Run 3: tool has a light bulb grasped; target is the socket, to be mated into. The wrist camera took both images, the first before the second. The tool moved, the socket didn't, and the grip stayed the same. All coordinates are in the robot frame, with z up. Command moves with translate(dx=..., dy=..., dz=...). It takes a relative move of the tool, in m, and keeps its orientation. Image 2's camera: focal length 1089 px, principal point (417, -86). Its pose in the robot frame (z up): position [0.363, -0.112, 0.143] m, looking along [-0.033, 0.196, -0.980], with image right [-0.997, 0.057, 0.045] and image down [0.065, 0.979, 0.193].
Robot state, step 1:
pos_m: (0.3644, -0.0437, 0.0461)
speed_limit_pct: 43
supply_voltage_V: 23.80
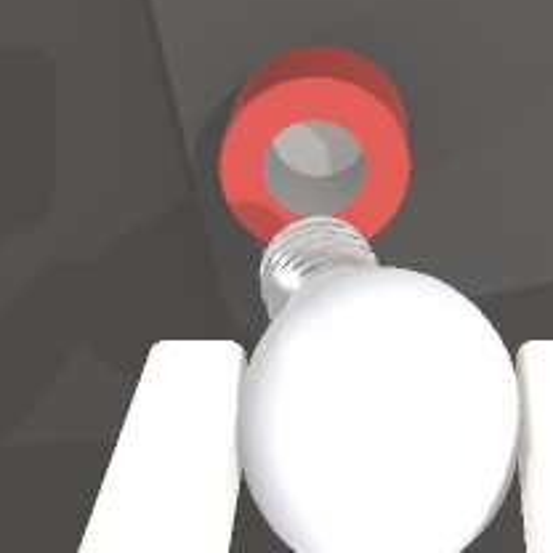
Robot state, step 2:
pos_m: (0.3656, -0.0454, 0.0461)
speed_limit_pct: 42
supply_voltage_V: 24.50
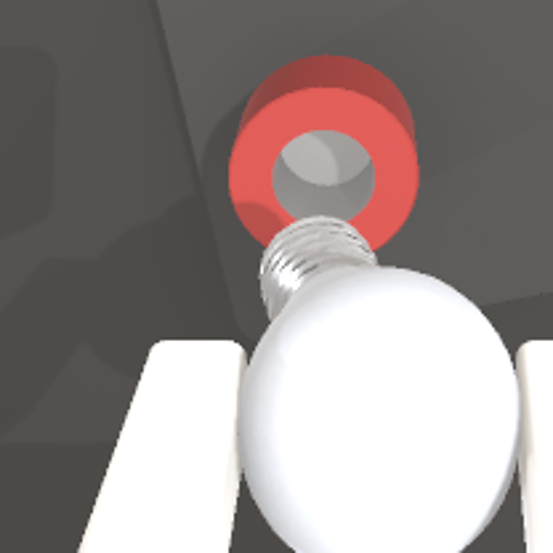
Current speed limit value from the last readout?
42%
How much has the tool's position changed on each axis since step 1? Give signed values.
(0.0012, -0.0017, 0.0000)
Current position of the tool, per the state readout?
(0.3656, -0.0454, 0.0461)
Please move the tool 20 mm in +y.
translate(dx=0.0000, dy=0.0200, dz=0.0000)
